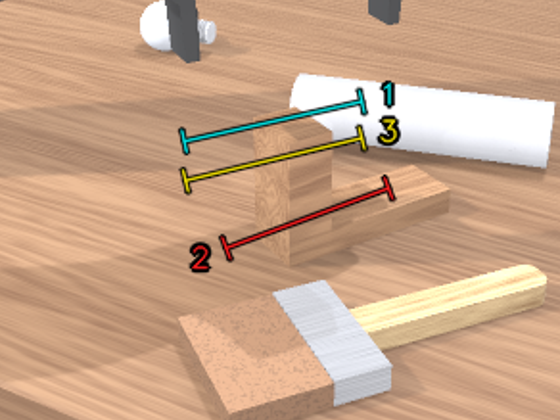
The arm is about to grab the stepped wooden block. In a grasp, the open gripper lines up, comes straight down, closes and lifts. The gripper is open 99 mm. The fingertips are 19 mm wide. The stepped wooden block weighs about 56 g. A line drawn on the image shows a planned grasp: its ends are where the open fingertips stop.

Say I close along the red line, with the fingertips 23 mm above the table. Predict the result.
It's held firmly, and lifts cleanly.
